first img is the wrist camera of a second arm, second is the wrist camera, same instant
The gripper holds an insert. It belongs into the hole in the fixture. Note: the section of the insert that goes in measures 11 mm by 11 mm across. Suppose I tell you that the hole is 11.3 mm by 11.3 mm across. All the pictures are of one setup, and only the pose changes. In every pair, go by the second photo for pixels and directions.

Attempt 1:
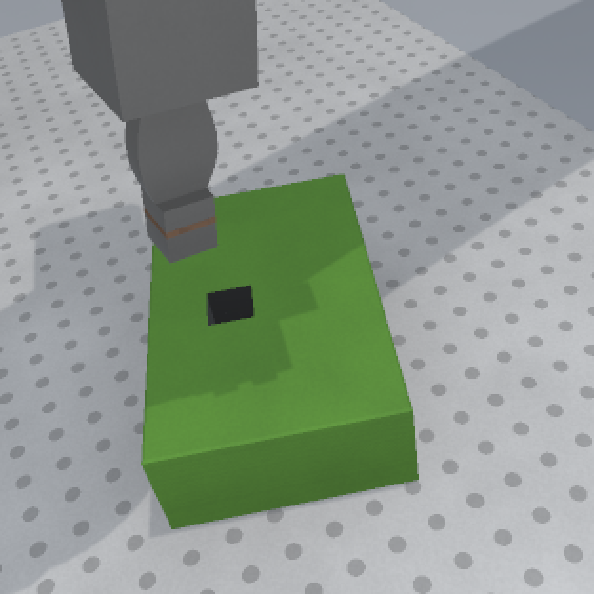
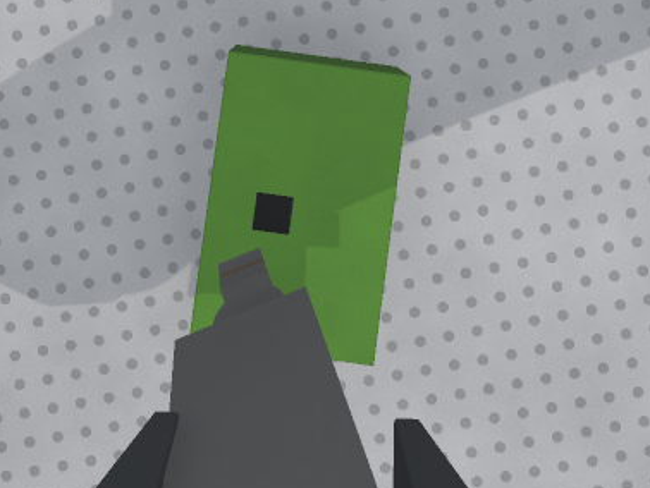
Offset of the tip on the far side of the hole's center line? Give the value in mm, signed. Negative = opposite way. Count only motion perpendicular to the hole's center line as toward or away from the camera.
6
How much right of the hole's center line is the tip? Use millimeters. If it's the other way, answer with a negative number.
-5

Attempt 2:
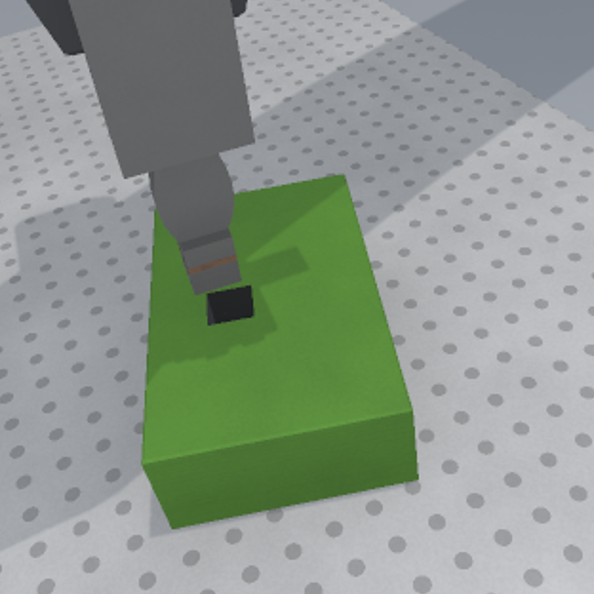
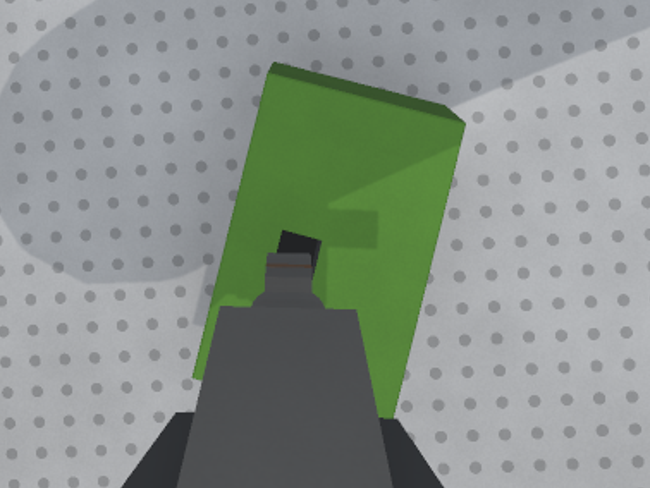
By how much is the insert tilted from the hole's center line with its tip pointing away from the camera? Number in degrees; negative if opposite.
0.9
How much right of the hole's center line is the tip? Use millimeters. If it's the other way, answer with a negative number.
-2

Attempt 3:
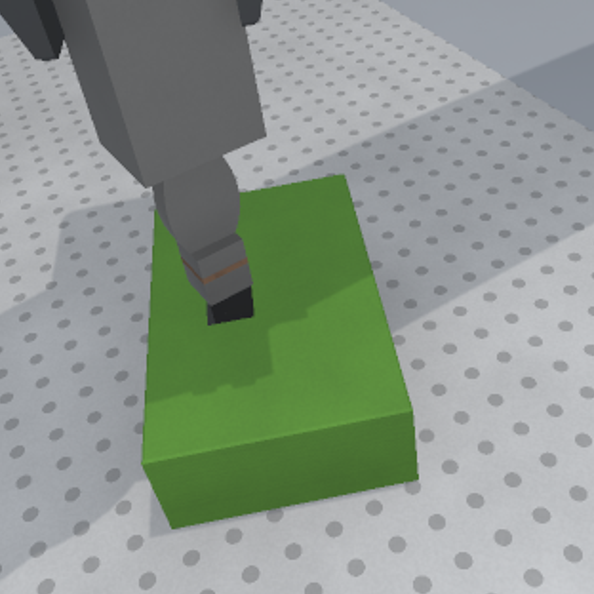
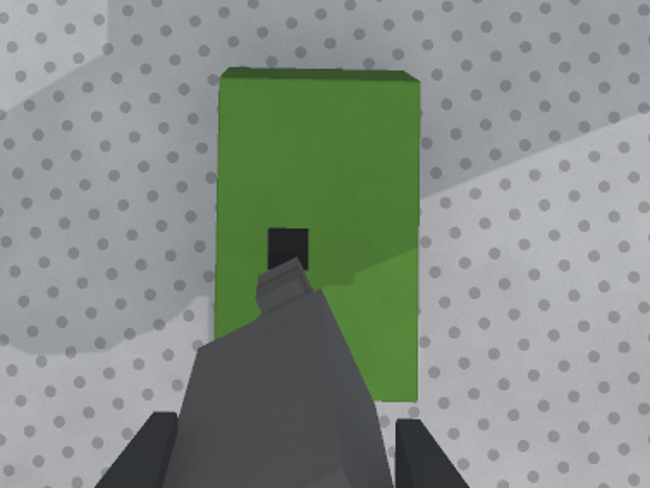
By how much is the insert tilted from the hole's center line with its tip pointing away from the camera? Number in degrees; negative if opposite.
2.6
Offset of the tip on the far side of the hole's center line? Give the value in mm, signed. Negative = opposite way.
4
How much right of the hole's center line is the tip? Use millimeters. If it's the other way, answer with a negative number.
0

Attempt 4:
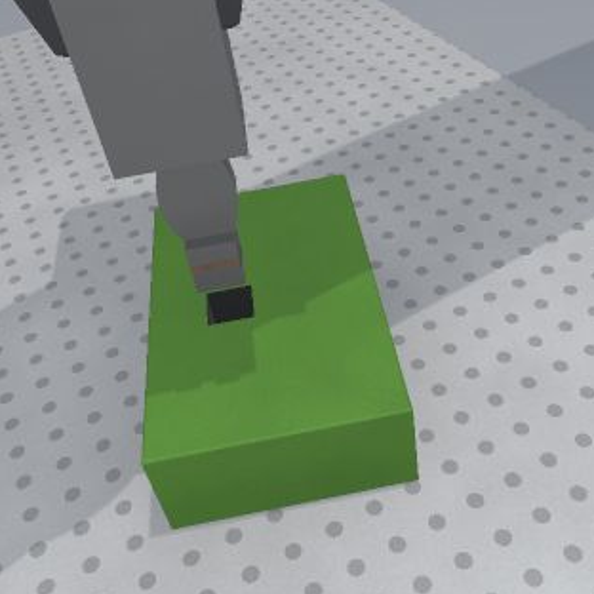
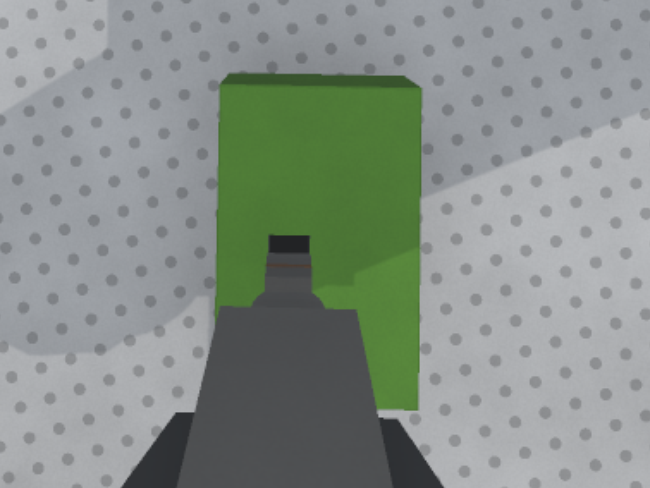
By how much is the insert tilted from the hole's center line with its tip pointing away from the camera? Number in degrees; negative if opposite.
0.0
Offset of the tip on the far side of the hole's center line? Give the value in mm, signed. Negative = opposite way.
0
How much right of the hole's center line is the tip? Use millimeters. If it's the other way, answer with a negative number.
0

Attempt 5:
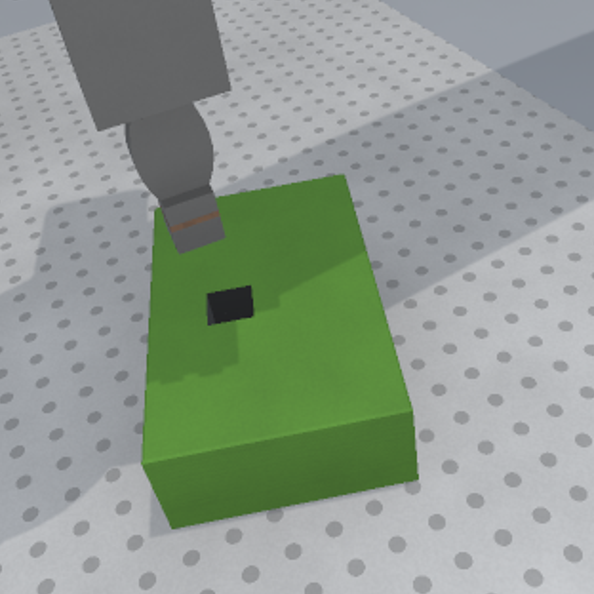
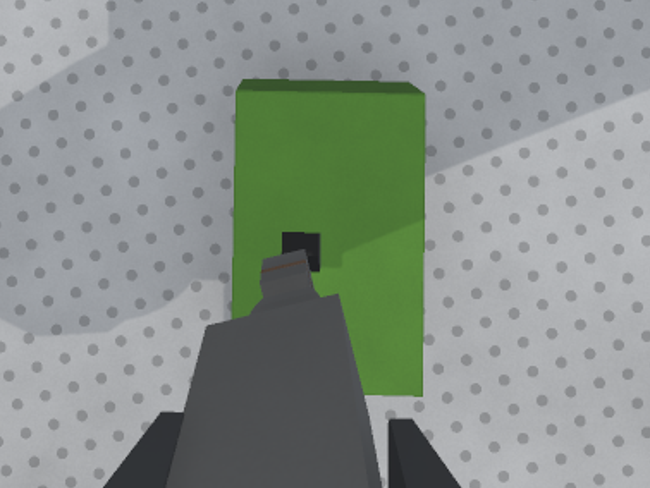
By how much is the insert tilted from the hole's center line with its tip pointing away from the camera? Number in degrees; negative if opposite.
0.0
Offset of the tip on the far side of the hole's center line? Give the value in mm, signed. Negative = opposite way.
-3
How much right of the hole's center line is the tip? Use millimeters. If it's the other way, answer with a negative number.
-3

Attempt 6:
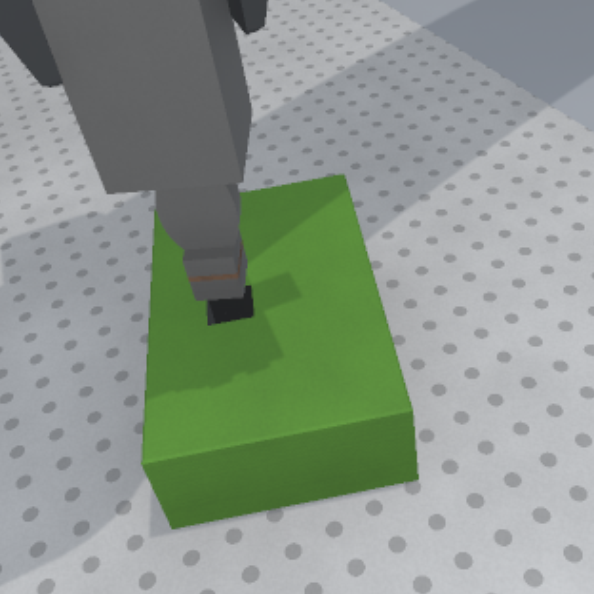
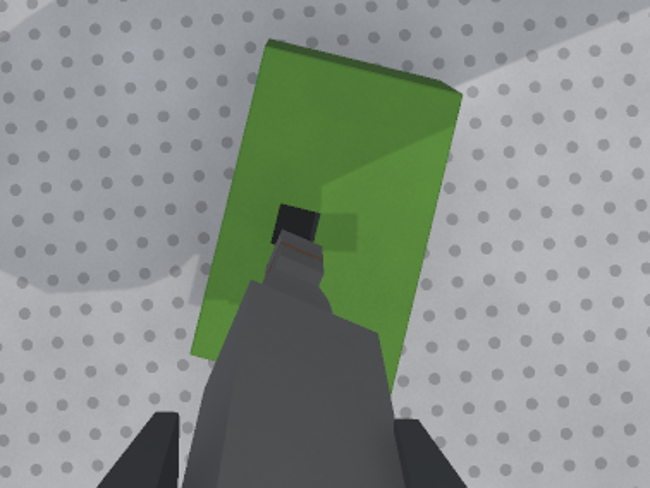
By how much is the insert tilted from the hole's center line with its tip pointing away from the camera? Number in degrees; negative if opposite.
-3.6
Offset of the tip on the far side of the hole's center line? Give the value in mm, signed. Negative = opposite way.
3
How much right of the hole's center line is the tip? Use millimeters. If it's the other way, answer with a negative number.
0
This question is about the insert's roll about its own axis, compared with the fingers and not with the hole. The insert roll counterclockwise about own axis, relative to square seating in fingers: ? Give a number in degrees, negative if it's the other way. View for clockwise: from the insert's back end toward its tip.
-21.7
